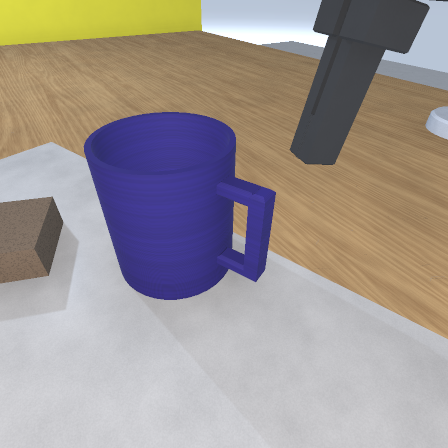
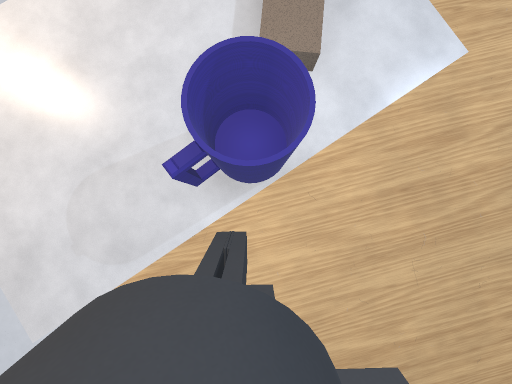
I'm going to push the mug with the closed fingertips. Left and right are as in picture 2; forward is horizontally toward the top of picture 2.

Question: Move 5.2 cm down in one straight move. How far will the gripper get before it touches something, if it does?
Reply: All the way

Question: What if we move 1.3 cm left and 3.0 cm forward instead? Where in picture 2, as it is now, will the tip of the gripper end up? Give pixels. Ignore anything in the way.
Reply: [213, 202]

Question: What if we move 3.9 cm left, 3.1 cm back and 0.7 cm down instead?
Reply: [177, 290]

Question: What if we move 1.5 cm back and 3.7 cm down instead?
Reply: [236, 256]

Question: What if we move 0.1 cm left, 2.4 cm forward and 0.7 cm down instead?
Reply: [232, 211]

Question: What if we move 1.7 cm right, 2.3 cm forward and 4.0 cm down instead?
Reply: [255, 212]

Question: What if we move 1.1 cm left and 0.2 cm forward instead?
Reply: [216, 244]

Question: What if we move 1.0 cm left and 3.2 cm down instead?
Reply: [224, 239]
